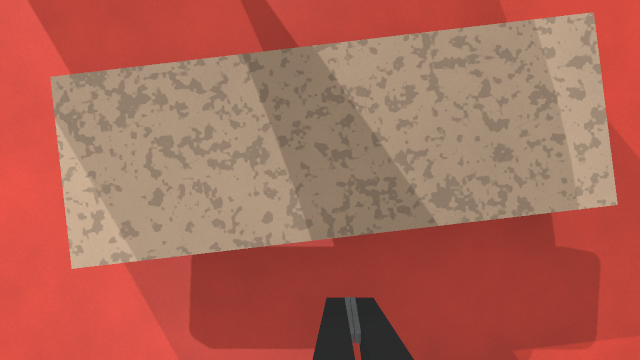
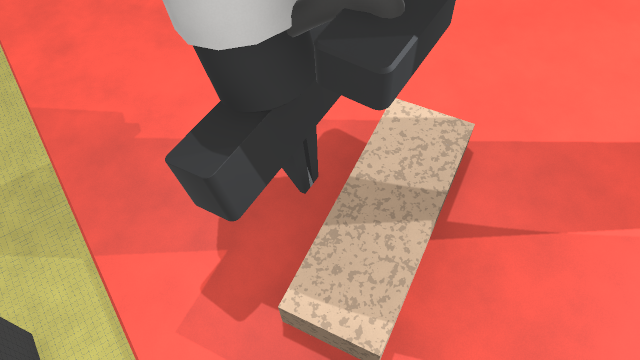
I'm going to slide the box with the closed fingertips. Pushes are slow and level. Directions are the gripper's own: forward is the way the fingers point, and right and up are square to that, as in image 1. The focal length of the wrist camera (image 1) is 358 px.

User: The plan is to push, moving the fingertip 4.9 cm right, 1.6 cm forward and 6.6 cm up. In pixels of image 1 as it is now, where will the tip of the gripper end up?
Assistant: (487, 110)

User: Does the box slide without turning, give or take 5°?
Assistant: No

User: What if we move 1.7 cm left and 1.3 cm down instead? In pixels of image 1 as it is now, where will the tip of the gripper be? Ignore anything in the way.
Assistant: (302, 333)

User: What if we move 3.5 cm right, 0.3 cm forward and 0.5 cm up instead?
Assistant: (446, 283)

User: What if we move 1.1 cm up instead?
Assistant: (350, 274)

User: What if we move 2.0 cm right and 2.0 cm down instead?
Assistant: (402, 351)
